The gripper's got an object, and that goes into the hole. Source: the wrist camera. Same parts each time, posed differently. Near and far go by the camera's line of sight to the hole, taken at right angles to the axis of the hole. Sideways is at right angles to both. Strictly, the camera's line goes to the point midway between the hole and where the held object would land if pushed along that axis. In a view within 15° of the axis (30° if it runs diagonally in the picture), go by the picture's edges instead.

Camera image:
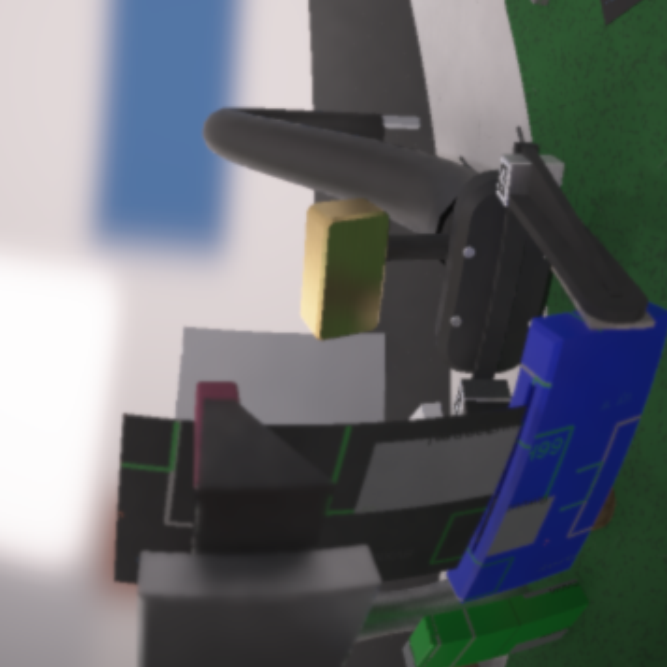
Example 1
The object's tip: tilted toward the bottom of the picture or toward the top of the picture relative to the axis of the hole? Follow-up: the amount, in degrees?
down, 2°
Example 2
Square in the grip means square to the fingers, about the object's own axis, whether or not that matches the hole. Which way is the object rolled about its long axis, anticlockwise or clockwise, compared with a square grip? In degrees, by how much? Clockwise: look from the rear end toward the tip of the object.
0°
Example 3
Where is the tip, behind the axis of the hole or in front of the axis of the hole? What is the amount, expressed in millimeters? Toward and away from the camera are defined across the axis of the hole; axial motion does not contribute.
in front, 0.1 mm
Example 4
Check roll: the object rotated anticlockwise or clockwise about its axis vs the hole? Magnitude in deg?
0°
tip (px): (491, 496)

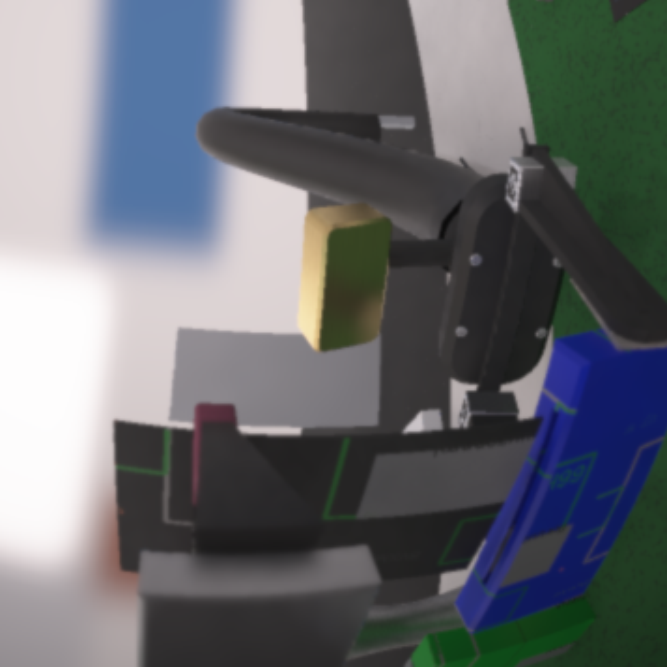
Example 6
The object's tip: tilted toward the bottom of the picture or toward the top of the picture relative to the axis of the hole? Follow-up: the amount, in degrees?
down, 4°
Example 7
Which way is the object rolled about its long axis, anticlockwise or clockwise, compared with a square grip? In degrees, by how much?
clockwise, 6°
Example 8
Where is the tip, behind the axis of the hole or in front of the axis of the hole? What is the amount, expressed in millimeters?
behind, 2.1 mm
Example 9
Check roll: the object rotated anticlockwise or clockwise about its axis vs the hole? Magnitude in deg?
clockwise, 6°
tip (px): (503, 503)
